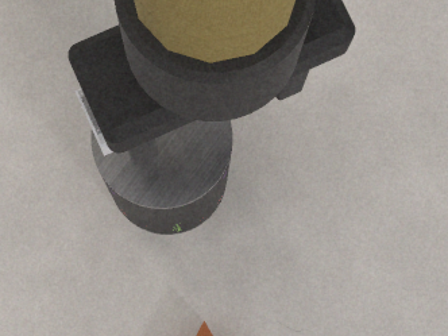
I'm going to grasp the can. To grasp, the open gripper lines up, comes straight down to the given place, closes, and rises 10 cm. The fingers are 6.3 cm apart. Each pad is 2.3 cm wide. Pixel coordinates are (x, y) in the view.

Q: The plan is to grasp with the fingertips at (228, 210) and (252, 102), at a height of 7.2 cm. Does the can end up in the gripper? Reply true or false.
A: false
